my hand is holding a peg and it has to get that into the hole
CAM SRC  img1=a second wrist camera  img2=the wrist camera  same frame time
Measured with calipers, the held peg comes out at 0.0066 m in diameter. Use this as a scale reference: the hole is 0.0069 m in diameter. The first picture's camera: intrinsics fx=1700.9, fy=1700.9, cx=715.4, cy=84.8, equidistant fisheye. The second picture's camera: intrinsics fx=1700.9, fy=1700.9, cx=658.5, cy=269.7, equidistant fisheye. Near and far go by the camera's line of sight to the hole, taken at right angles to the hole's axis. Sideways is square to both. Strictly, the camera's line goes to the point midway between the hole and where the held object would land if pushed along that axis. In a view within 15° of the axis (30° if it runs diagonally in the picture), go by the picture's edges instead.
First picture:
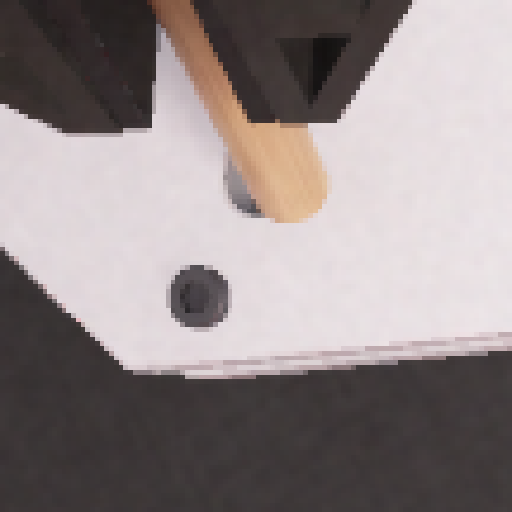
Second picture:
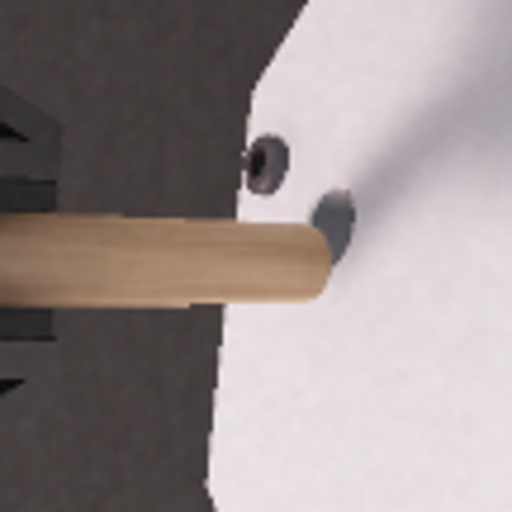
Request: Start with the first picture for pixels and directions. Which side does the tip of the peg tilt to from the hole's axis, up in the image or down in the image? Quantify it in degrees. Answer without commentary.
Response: 16° down

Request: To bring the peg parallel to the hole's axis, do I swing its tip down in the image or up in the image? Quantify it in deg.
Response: 16° up

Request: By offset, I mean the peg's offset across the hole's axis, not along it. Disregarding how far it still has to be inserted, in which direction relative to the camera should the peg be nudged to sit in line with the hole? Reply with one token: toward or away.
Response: away

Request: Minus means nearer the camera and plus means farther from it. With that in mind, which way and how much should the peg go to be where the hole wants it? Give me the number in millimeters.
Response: +4 mm

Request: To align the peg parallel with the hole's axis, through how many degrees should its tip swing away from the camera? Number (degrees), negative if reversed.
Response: -2
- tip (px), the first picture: [290, 187]
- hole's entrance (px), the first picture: [258, 175]
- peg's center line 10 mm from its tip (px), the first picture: [267, 138]
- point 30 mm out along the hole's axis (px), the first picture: [107, 108]
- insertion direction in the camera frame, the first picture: [0.10, 0.20, 0.97]
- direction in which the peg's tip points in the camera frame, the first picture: [-0.04, 0.44, 0.90]
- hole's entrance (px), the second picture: [328, 226]
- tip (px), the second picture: [302, 263]
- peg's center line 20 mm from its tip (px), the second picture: [124, 261]
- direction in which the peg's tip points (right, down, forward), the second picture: [0.51, 0.00, 0.86]
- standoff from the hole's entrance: 1 mm
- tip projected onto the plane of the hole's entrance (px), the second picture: [313, 265]
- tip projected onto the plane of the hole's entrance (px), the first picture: [295, 189]

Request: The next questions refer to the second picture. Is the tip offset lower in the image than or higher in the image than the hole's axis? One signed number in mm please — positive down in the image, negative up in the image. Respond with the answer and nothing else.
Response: 3

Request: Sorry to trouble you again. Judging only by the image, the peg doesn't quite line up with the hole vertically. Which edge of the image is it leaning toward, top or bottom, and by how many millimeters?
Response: Bottom, 3 mm

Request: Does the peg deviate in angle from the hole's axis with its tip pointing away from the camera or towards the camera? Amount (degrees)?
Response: 15° away

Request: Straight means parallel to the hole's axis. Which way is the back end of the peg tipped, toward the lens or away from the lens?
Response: Toward the lens
